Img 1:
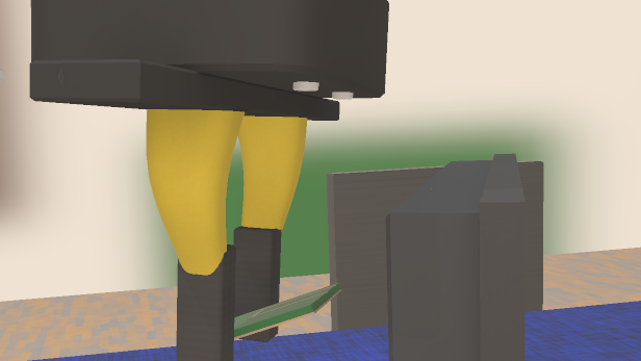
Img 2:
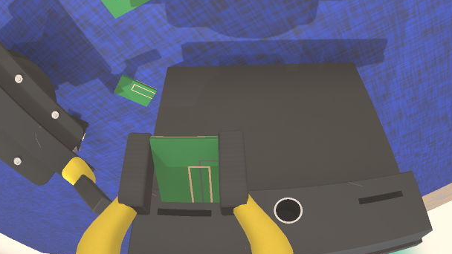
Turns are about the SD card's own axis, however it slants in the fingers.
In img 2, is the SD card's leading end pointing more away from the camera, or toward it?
Away
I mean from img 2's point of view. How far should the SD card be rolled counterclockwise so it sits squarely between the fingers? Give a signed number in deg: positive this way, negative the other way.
0
